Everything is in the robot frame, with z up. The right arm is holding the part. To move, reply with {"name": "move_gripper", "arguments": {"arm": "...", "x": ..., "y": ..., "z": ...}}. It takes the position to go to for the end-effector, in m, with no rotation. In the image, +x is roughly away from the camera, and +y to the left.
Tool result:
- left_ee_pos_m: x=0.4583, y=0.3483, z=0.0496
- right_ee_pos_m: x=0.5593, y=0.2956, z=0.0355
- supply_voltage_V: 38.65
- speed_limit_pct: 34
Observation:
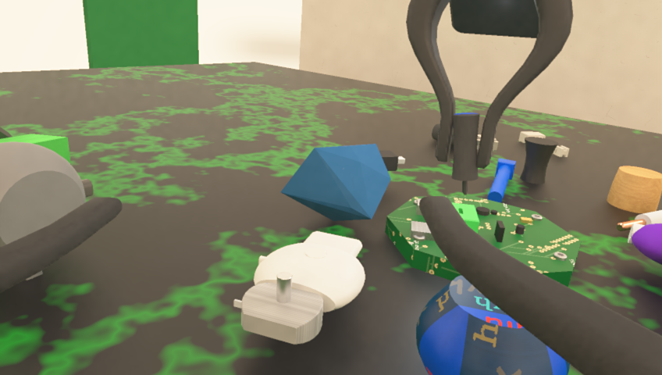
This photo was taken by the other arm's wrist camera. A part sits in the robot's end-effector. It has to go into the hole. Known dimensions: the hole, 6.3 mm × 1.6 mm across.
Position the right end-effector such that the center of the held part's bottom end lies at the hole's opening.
{"name": "move_gripper", "arguments": {"arm": "right", "x": 0.5592, "y": 0.2958, "z": 0.0276}}
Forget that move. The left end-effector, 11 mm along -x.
{"name": "move_gripper", "arguments": {"arm": "left", "x": 0.4473, "y": 0.3483, "z": 0.0496}}
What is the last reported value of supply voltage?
38.65 V
